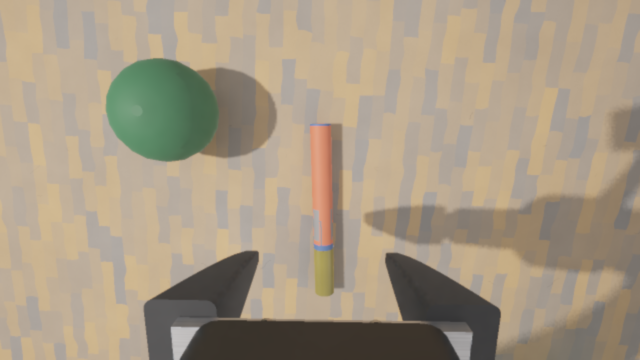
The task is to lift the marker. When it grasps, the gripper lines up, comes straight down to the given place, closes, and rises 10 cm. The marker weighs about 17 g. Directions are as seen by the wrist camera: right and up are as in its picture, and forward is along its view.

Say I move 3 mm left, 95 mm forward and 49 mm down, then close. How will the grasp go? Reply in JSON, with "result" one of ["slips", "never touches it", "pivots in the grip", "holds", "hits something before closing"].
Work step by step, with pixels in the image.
Open fingertips: (276, 286) and (357, 288)
Their height above the table: 6 mm
Way in: clear.
The fingers overlap it by 10 mm from their tips.
Width at the pads: 15 mm
Once gripped, the pads press on it head-on.
Weight: about 17 g
Center of mass: (322, 212), 68 mm horizontally from the middle of where it's gripped
The pads can hold that.
Answer: {"result": "holds"}
